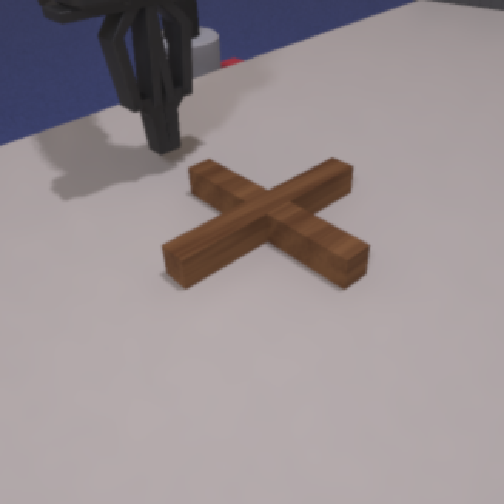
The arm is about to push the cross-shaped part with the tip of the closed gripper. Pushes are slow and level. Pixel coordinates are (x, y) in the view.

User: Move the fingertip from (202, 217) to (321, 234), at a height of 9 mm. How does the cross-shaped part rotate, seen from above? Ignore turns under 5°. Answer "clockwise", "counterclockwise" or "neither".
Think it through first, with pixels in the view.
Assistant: In the view, it goes mostly right.
The center of mass is at (268, 215).
The push's line passes below the center of mass.
Pushing right, below the center of mass, turns it counterclockwise.
Answer: counterclockwise
